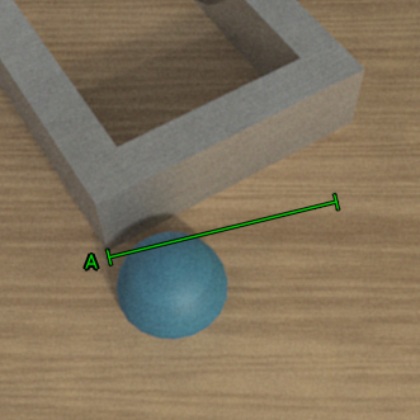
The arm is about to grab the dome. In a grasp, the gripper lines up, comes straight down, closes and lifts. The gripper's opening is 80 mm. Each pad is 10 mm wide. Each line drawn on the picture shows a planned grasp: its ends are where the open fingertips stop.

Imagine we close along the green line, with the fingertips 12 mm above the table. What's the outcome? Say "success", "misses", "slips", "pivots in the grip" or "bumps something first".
slips
